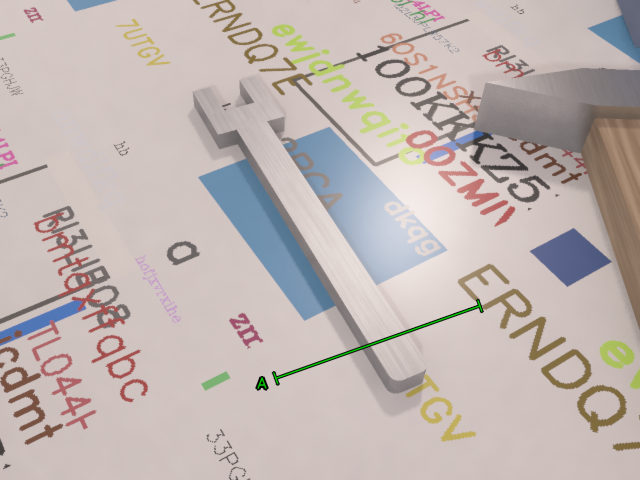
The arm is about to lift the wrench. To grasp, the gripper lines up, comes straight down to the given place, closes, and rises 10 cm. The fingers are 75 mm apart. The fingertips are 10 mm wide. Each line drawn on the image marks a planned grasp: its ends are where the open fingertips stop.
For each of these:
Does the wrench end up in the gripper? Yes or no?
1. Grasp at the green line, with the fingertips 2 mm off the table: Yes
